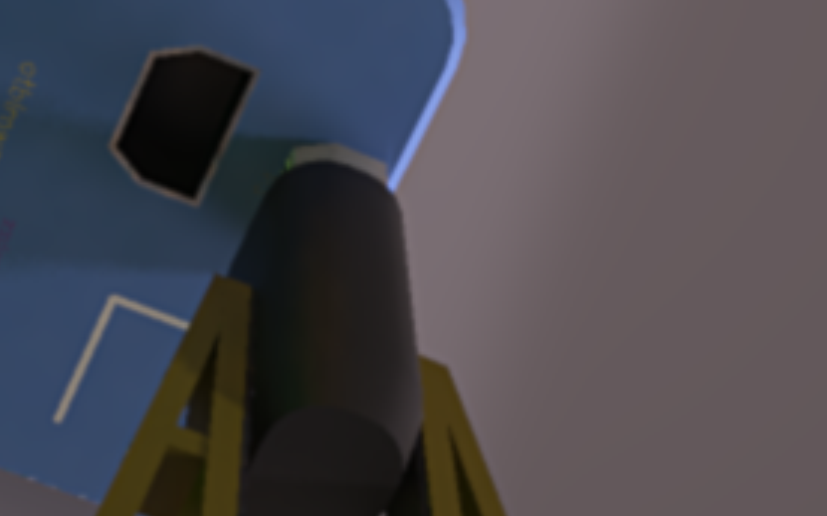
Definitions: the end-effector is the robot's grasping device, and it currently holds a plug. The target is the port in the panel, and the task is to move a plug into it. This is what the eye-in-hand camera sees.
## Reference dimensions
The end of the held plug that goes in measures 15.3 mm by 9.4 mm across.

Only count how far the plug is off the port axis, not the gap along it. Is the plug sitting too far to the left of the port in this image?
No
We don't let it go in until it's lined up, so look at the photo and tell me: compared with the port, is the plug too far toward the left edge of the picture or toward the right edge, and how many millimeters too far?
Toward the right edge, 15 mm
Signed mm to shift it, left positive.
15 mm
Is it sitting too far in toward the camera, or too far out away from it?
Too far out away from it
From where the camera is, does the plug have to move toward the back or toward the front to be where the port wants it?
front
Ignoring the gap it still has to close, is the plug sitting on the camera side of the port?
No
